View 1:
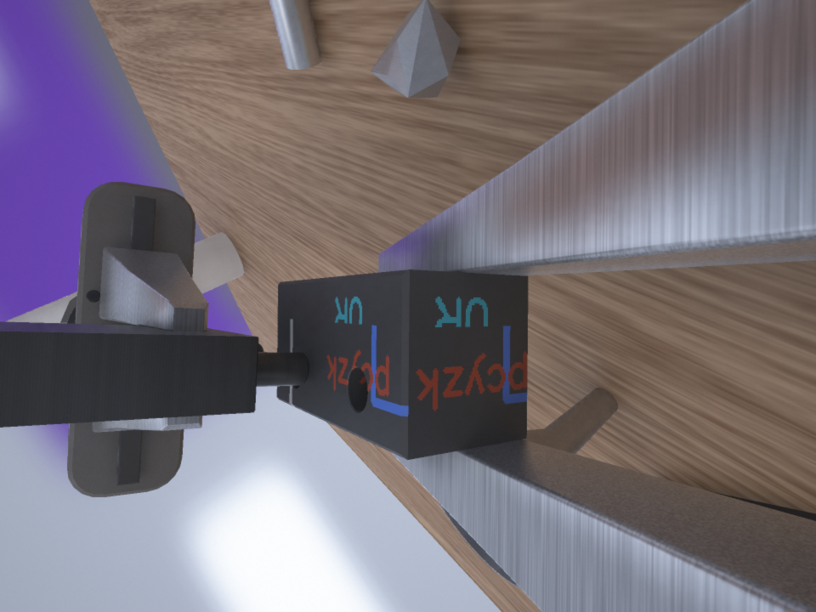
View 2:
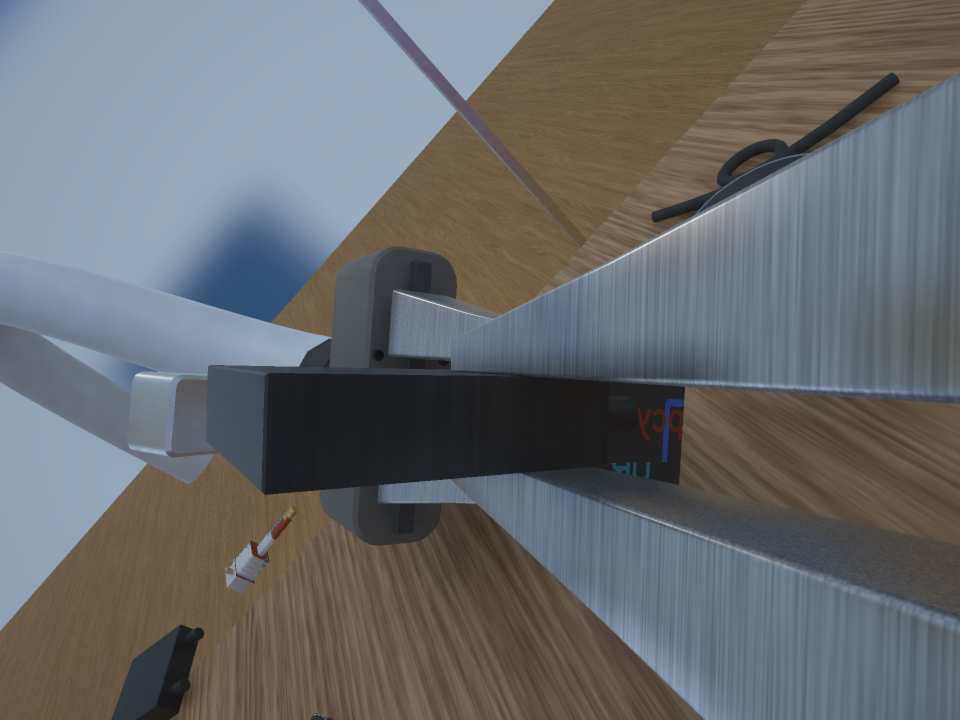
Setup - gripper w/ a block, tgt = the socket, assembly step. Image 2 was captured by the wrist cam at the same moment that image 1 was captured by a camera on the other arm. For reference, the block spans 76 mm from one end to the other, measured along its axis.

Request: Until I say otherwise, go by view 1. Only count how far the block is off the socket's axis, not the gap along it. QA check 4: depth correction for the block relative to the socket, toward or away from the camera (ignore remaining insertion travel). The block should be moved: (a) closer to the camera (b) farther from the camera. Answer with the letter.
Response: a

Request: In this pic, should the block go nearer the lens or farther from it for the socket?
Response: Nearer

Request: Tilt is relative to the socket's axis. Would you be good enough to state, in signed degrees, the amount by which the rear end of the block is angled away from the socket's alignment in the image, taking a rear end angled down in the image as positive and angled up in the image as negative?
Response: -3°

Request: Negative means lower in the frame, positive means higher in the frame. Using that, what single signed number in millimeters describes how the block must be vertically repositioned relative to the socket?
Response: -4.8 mm

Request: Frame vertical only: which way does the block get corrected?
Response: Toward the bottom
